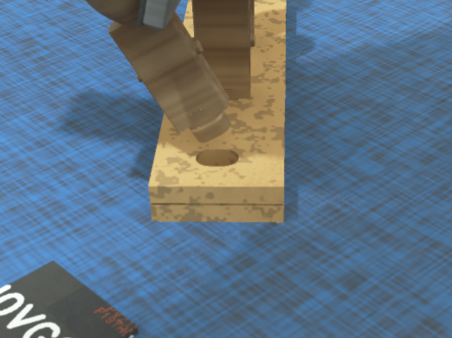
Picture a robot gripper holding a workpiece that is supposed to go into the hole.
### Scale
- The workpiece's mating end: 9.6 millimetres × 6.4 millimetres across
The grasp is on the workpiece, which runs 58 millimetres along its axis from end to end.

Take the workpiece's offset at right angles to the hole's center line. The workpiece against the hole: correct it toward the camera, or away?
toward the camera
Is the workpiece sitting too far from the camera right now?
Yes
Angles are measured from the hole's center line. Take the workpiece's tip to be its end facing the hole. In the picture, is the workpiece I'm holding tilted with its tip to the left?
No
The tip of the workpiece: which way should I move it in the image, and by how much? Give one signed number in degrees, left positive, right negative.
28°
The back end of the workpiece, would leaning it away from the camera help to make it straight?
No
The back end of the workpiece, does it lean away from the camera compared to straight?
Yes
